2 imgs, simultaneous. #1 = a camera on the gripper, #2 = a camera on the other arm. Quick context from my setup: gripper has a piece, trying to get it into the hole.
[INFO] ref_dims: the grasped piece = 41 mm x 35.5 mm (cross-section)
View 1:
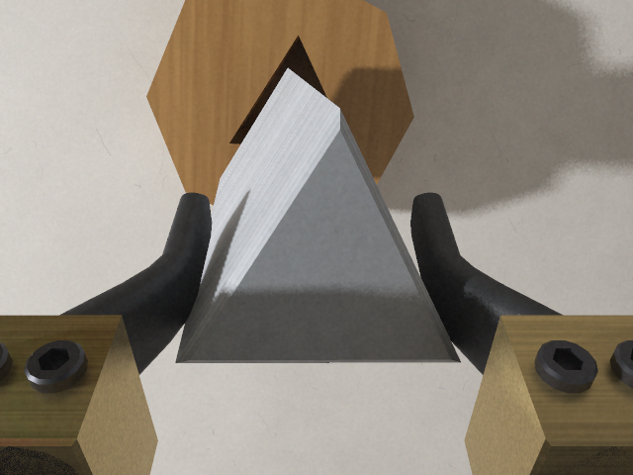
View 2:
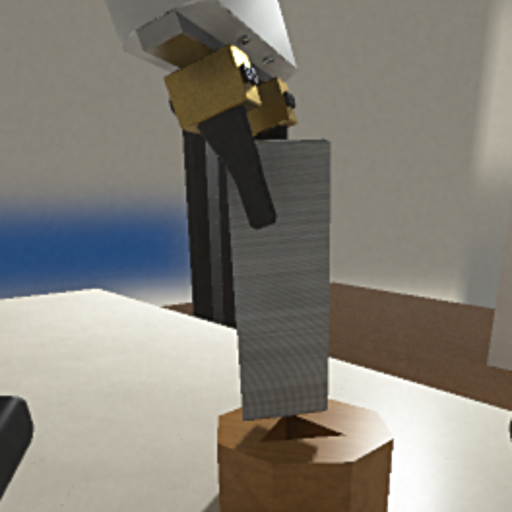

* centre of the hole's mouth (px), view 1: (293, 111)
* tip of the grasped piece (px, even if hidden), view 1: (284, 143)
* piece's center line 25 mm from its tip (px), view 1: (289, 158)
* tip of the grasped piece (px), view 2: (280, 407)
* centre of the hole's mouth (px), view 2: (297, 429)
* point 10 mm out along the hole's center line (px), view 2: (297, 409)
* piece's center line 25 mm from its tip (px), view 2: (278, 358)
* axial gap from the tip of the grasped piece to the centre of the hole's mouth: 9.4 mm
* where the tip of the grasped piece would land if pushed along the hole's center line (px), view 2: (280, 425)
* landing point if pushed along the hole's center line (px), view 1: (285, 139)
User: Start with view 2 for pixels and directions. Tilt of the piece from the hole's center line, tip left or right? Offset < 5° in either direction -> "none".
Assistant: none
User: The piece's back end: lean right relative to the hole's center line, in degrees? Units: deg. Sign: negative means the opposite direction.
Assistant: -2
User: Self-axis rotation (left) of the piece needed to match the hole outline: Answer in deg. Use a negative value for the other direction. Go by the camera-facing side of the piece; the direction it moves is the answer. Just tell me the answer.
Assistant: 1
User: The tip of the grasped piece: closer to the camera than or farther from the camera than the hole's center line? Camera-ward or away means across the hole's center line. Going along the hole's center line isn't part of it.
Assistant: farther
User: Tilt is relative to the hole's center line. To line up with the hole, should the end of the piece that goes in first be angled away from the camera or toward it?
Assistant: toward
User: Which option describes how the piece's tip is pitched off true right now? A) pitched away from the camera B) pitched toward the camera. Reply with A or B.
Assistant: A
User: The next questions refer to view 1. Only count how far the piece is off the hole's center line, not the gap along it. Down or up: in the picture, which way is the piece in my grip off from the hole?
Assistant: down
